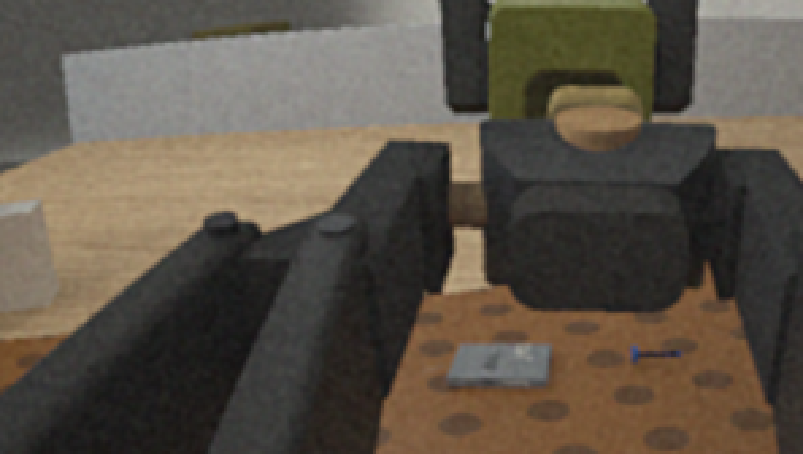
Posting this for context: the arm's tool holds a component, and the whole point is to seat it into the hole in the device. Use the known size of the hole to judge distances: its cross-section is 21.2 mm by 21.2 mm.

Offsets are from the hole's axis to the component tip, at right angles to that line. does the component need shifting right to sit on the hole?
no
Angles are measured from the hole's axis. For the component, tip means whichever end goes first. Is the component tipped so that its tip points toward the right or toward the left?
Its tip points toward the right.
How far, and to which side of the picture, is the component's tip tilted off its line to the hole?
3° to the right
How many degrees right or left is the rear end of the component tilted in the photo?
3° left.
